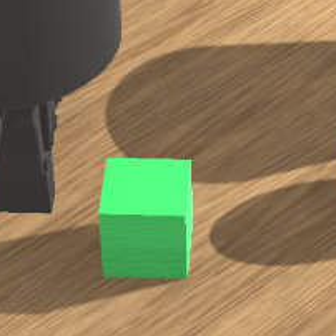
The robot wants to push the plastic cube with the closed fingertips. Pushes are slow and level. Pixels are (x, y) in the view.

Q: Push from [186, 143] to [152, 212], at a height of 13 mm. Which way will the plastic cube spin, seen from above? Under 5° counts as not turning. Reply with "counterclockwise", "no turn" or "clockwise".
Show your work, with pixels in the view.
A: In the view, it goes mostly down.
The center of mass is at [147, 218]. Projected to the push's height, it's at [147, 224].
The push's line passes through the center of mass.
Pushing down, through the center of mass, slides it with almost no turn.
Answer: no turn
